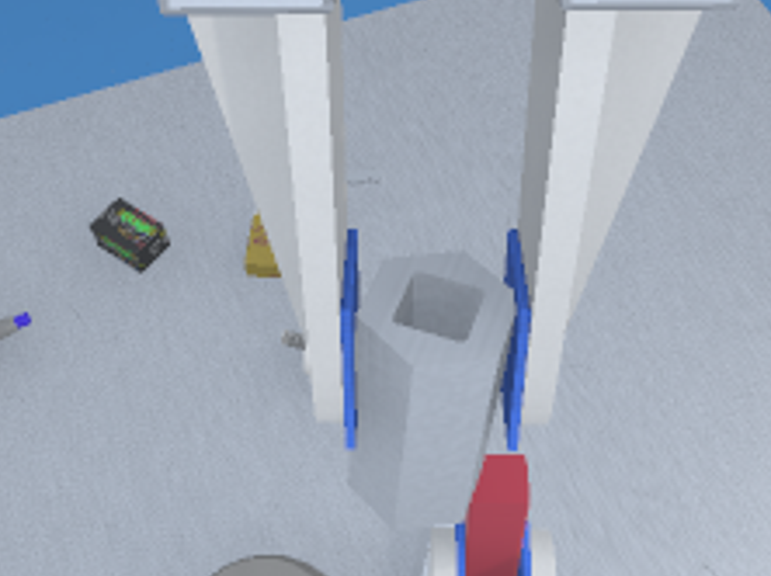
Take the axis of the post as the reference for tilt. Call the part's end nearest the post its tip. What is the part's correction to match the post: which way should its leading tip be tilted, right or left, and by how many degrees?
Right, 4 degrees
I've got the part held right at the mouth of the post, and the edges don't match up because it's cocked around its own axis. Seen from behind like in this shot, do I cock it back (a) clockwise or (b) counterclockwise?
b
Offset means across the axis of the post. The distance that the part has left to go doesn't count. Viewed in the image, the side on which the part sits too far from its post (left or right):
Left
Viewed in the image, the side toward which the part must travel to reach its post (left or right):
Right
